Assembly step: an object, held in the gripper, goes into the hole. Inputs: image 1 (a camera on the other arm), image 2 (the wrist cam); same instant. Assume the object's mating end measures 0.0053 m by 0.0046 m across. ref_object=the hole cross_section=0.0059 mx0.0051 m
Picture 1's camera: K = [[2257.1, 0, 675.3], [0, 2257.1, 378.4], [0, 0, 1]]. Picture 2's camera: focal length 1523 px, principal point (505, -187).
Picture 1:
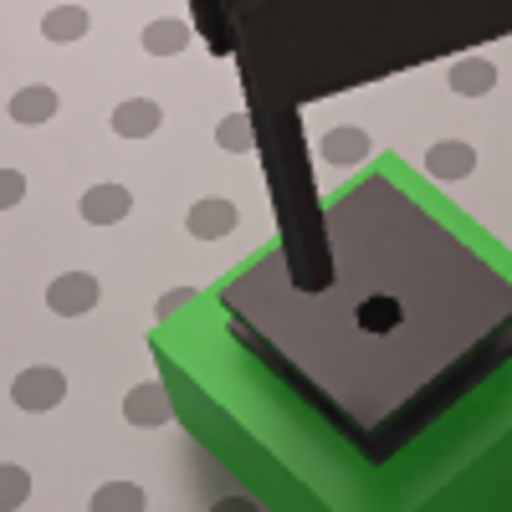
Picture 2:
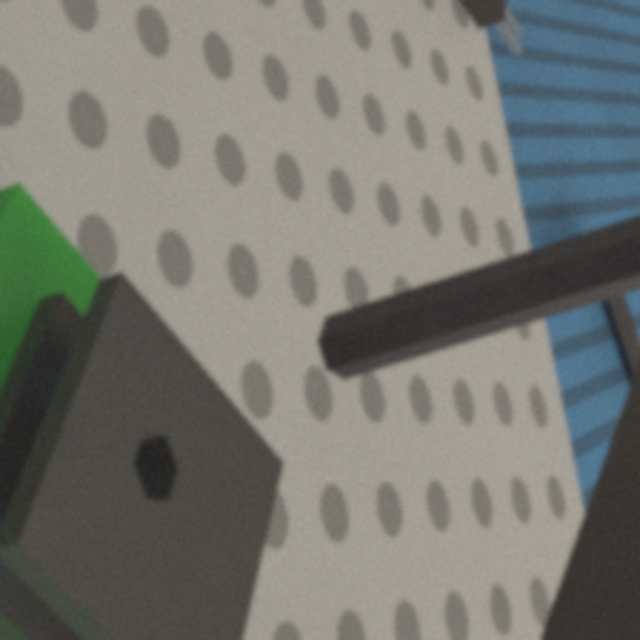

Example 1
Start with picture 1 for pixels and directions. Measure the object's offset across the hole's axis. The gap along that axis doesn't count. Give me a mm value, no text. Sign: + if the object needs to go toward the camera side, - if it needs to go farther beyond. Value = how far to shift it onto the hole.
-3.5
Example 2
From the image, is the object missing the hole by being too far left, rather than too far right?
Yes
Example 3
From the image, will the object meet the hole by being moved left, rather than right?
No
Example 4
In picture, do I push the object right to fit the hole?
Yes
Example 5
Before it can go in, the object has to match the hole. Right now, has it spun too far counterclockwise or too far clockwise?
clockwise
